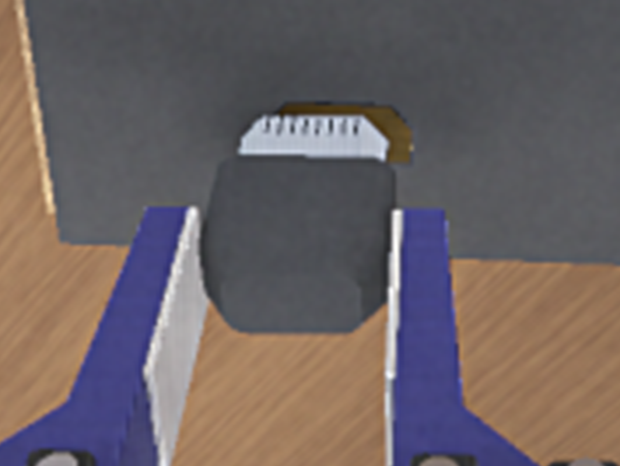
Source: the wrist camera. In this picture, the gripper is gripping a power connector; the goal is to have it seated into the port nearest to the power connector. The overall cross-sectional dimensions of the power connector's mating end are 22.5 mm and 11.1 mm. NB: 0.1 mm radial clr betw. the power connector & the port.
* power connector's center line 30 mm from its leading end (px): (292, 301)
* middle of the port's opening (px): (339, 133)
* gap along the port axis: 1.2 mm
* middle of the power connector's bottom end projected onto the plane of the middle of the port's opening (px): (315, 138)
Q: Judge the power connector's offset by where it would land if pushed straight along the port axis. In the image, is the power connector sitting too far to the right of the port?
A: No
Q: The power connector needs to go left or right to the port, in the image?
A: Right
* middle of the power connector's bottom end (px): (315, 143)
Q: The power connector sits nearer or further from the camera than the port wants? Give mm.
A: Further, 1.6 mm.
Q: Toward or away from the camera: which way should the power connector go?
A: Toward the camera
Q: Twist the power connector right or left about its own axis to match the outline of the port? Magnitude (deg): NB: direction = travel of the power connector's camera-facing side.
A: right, 2°
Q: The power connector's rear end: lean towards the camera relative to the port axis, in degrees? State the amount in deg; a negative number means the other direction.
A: -1
